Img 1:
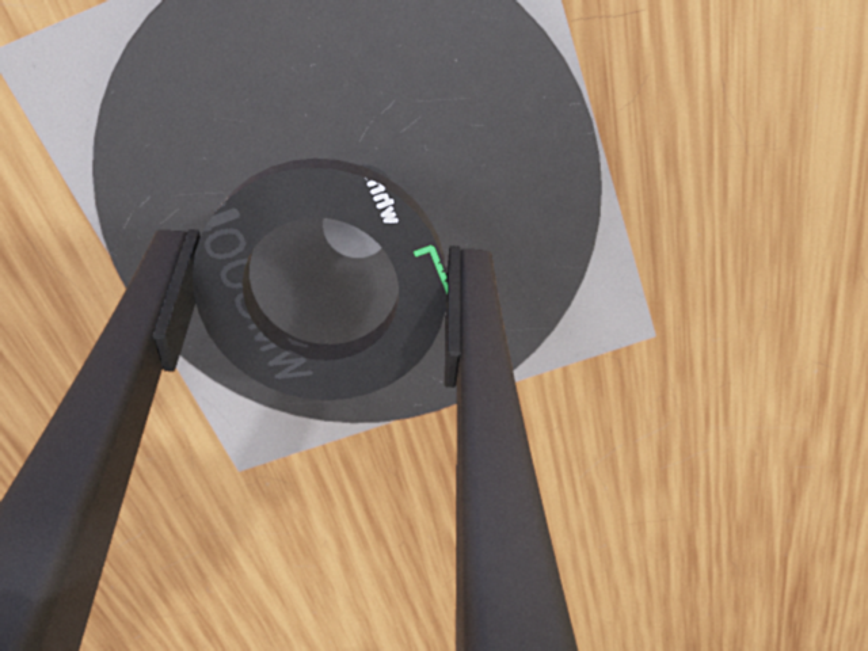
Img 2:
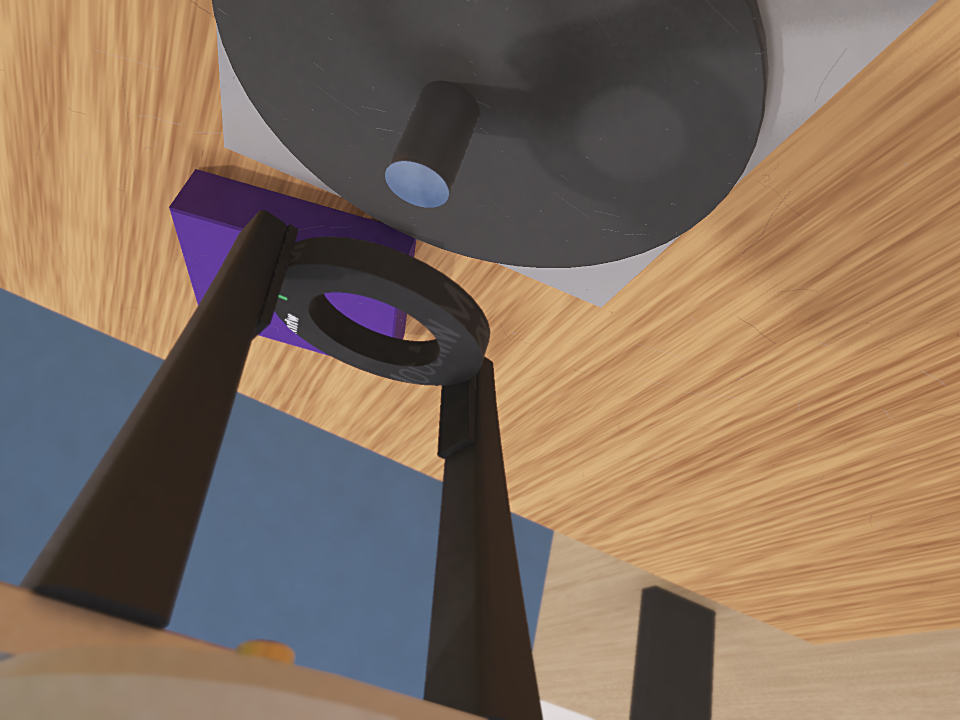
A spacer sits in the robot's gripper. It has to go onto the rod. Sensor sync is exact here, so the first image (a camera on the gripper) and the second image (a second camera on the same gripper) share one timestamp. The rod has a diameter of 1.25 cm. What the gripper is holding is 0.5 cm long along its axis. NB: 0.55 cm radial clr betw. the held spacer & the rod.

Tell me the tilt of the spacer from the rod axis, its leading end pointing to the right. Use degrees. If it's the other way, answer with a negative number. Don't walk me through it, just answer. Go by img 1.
0
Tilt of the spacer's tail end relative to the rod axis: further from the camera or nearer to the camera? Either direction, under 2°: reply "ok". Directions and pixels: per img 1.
ok
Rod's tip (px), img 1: (356, 226)
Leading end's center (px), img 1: (324, 277)
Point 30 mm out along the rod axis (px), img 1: (340, 292)
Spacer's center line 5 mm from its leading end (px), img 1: (321, 291)
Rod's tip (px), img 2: (416, 185)
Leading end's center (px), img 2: (384, 305)
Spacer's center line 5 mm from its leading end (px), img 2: (375, 329)
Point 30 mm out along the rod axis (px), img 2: (360, 321)
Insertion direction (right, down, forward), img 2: [0.28, -0.87, 0.41]
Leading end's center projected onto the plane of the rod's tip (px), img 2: (429, 194)
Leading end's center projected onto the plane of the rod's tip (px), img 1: (340, 225)
